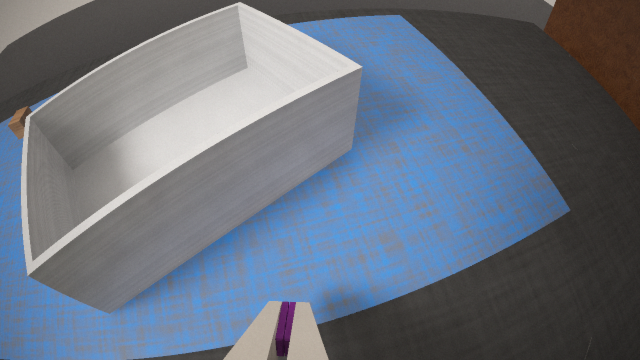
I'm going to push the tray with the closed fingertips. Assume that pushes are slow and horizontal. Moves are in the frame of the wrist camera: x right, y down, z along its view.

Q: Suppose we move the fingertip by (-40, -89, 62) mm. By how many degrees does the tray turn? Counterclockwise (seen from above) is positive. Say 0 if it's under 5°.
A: 31

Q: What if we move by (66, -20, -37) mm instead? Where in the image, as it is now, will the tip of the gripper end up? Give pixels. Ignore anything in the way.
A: (528, 279)

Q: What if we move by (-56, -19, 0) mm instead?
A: (147, 252)

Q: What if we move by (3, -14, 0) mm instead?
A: (296, 273)
